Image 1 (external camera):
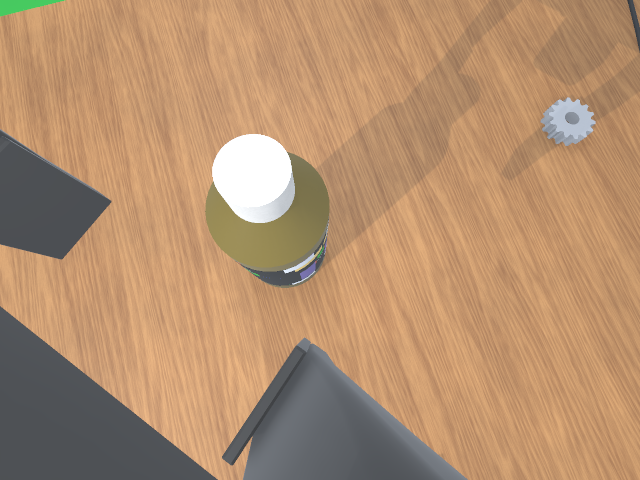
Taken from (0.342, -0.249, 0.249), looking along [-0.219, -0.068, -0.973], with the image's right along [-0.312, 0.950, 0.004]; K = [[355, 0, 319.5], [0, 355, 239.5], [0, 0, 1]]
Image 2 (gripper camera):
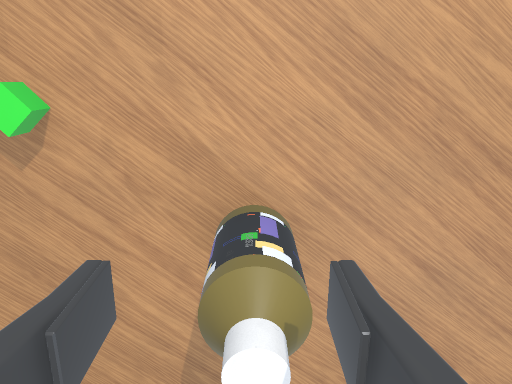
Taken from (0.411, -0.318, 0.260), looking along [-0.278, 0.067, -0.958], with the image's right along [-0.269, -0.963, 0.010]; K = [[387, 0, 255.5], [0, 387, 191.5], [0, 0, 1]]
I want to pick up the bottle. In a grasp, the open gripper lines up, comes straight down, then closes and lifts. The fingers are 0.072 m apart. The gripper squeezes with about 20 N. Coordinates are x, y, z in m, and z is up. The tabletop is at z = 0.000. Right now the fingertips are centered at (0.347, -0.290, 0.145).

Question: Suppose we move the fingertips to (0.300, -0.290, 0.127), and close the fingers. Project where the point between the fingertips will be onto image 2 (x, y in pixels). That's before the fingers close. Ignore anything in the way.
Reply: (258, 365)

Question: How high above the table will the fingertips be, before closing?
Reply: 0.127 m

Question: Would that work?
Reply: Yes.

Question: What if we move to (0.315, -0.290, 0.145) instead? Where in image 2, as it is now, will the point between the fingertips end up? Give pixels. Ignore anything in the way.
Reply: (247, 366)

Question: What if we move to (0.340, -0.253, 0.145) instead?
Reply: (125, 332)

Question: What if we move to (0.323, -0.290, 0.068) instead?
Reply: (245, 253)

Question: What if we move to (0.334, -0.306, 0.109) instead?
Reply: (272, 261)

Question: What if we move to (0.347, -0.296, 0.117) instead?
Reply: (241, 250)

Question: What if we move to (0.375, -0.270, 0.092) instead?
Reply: (170, 185)

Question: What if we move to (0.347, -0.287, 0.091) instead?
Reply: (225, 230)

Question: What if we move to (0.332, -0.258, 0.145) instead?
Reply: (148, 347)
